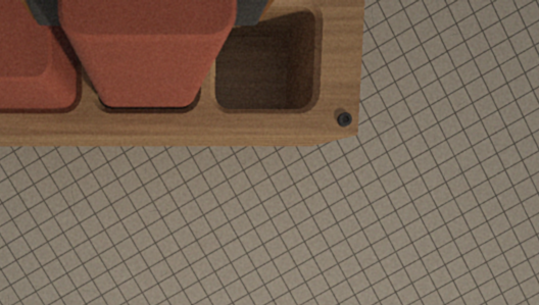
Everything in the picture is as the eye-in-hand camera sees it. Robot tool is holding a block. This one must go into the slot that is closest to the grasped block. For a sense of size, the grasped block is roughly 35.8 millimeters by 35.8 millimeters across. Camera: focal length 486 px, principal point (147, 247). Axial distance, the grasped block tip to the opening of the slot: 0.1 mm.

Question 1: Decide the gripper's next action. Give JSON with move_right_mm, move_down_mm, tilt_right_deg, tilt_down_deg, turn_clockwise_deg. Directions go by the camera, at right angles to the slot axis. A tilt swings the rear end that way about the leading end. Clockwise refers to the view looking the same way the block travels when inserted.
{"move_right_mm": -0.4, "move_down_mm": 0.0, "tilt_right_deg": 0, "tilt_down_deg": 0, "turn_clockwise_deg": 0}
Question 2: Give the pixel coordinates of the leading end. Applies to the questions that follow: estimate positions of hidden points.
(147, 57)
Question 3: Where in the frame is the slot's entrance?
(146, 57)
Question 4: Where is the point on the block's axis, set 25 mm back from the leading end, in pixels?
(147, 36)
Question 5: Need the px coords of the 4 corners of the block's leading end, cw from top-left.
(100, 8), (193, 8), (192, 104), (101, 104)
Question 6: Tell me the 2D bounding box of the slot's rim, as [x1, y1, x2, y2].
[95, 4, 196, 108]
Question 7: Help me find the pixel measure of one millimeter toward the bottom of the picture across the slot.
2.8
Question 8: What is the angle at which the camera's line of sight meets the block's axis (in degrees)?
14
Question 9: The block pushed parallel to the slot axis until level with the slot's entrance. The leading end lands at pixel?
(147, 57)
